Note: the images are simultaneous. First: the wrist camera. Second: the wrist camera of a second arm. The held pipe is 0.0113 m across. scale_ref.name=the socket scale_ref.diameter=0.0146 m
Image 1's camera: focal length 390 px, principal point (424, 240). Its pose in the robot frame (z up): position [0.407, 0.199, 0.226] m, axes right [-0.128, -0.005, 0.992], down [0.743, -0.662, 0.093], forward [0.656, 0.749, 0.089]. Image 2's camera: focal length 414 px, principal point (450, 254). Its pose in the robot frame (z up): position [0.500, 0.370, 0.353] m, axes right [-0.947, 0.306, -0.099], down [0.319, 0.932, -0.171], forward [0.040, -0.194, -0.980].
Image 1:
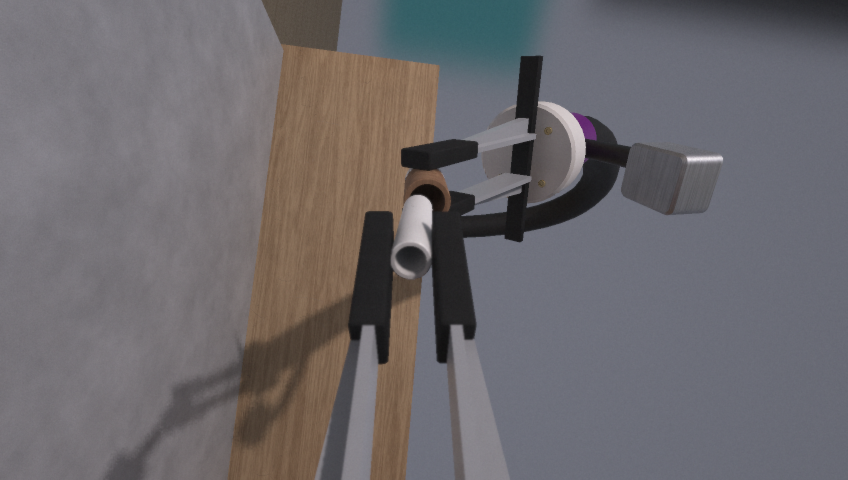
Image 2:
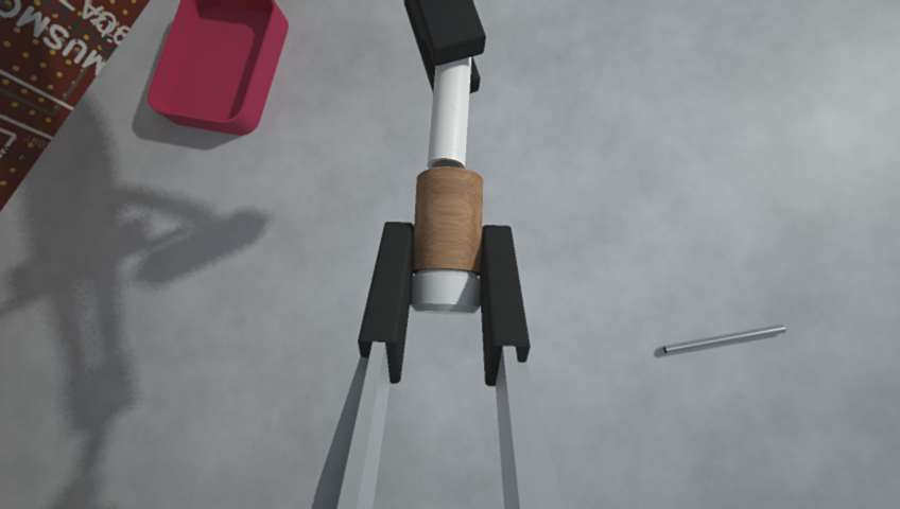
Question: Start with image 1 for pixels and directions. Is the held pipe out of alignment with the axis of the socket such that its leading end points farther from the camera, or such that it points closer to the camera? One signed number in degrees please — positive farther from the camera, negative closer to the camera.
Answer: 2
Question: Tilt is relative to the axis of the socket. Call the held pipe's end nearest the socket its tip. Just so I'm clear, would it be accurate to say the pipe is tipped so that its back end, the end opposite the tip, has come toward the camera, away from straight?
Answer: Yes
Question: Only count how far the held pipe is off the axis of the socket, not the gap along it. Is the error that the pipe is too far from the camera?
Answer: Yes
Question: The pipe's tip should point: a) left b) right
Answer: a
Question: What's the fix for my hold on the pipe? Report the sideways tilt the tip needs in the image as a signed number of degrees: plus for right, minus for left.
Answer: -3°
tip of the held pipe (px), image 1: (417, 209)
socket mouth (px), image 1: (427, 201)
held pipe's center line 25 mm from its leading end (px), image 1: (415, 229)
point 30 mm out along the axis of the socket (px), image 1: (430, 227)
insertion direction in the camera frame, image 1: [-0.03, -0.37, 0.93]
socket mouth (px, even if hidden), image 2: (449, 179)
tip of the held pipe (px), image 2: (445, 166)
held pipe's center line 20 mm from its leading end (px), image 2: (450, 107)
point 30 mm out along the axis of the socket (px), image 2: (453, 85)
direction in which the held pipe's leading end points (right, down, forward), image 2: [-0.07, 0.97, -0.24]
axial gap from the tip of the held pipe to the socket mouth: 5.4 mm
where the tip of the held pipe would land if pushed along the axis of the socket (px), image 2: (445, 183)
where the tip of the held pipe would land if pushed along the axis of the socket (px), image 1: (417, 205)
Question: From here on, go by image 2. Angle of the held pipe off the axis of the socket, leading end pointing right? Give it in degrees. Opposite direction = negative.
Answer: -2
